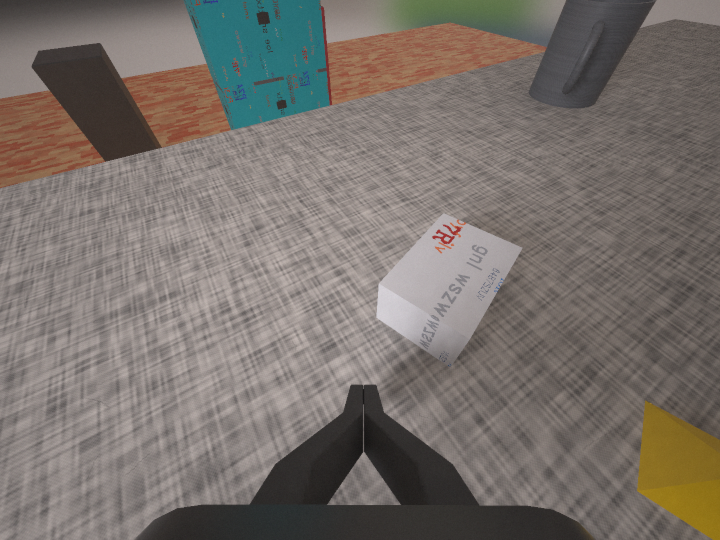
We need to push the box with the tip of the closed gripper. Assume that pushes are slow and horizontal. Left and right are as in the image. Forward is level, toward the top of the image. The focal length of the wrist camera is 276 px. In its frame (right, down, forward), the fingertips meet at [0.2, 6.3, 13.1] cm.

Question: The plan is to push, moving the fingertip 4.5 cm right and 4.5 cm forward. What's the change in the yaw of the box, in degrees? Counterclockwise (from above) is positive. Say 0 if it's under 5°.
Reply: 11

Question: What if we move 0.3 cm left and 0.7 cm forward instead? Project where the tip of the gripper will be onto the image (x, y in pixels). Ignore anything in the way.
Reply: [356, 387]
